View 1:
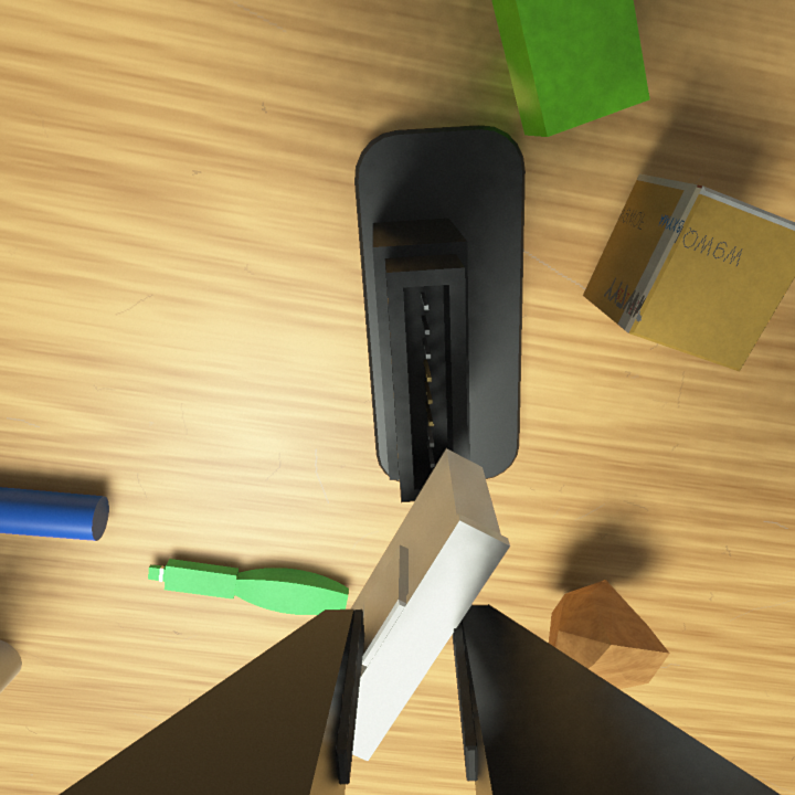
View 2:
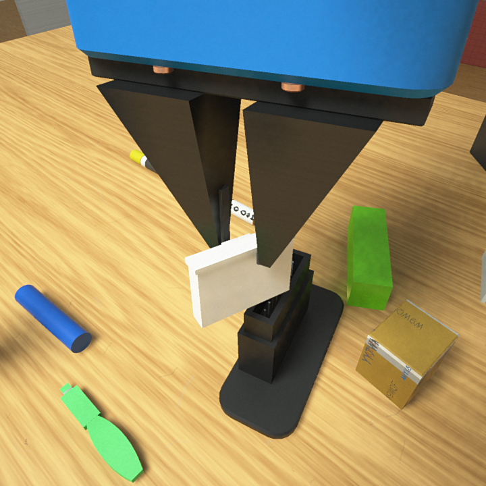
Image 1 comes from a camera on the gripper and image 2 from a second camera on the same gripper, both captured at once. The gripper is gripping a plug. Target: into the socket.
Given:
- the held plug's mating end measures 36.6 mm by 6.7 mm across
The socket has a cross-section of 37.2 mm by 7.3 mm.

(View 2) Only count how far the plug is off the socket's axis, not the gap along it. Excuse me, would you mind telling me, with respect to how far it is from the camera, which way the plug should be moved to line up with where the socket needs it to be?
Farther from the camera

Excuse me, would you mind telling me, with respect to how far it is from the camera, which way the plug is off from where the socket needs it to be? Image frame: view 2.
Too near the camera

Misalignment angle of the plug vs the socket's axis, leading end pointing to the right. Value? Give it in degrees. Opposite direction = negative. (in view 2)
-0.2

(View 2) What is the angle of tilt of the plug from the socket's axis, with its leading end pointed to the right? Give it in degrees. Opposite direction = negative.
-0.2

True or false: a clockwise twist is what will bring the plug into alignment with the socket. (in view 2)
False

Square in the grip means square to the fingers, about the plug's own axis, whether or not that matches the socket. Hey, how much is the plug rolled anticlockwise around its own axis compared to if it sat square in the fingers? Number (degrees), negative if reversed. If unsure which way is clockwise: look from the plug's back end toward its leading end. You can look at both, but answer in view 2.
-31.2

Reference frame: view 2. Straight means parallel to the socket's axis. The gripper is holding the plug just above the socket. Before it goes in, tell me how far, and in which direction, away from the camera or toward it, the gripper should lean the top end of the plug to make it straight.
7.3 degrees, toward the camera
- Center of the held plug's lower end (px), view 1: [410, 545]
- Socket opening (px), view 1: [430, 394]
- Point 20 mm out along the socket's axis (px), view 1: [442, 449]
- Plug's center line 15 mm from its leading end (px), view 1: [410, 597]
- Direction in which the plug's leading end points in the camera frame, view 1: [0.02, -0.29, 0.96]
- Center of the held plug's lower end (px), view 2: [243, 303]
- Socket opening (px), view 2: [279, 282]
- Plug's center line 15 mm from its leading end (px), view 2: [243, 271]
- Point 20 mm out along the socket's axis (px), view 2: [282, 247]
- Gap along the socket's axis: 9.9 mm
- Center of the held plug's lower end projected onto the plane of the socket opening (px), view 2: [243, 319]
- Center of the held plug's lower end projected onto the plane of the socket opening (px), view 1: [407, 512]

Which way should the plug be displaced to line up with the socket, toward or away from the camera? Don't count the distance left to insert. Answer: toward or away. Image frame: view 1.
toward

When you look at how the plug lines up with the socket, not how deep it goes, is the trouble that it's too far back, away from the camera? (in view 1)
Yes
